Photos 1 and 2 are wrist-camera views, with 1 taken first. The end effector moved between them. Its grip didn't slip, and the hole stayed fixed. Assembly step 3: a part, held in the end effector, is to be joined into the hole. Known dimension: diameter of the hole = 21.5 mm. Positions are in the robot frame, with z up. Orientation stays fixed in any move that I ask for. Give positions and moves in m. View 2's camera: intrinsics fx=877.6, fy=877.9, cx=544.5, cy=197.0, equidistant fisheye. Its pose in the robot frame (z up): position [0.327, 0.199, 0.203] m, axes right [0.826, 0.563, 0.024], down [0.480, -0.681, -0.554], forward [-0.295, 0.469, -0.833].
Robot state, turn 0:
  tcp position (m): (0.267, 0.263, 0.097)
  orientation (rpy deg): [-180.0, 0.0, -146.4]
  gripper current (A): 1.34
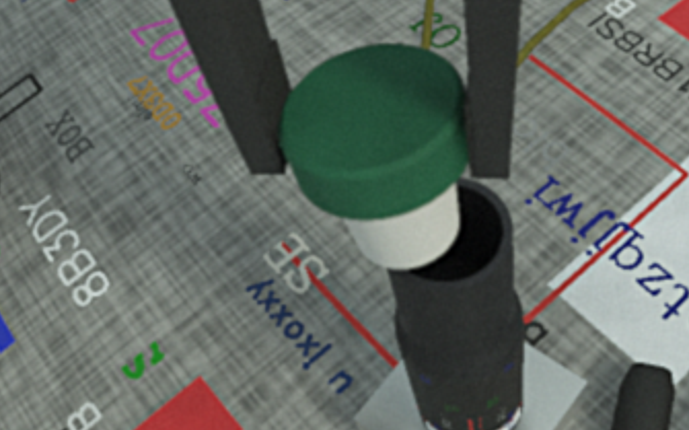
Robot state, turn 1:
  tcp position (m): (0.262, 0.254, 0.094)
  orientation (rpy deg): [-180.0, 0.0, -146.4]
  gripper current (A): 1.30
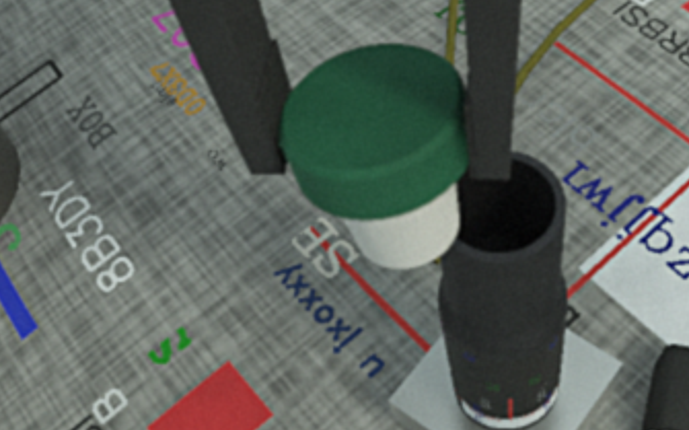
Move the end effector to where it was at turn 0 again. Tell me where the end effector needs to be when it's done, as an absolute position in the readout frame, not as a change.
(0.267, 0.263, 0.097)
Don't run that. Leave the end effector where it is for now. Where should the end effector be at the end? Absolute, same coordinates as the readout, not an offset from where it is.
(0.262, 0.254, 0.094)
